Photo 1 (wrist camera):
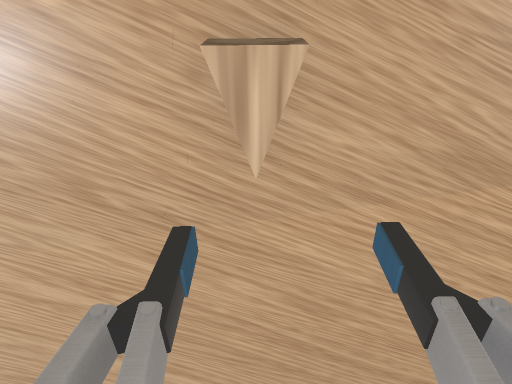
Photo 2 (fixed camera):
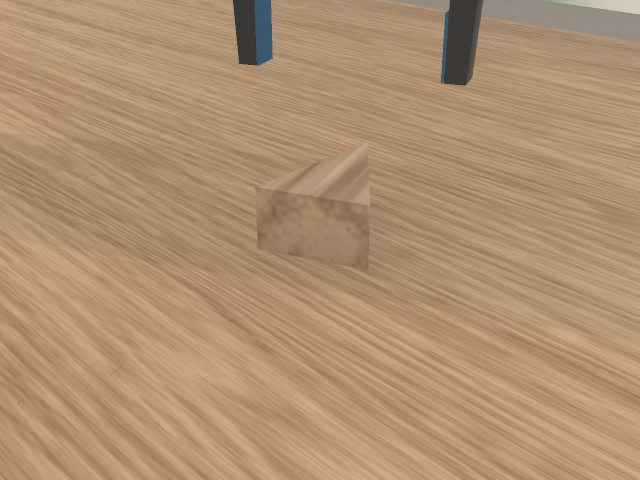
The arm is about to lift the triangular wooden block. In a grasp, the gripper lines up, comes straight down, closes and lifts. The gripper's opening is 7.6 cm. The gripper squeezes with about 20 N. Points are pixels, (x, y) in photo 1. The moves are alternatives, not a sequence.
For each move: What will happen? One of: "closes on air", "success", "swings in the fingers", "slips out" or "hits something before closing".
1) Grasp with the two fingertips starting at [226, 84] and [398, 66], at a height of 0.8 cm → hits something before closing
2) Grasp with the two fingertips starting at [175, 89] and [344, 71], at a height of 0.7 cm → success
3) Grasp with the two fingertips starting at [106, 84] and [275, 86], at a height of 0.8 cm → hits something before closing
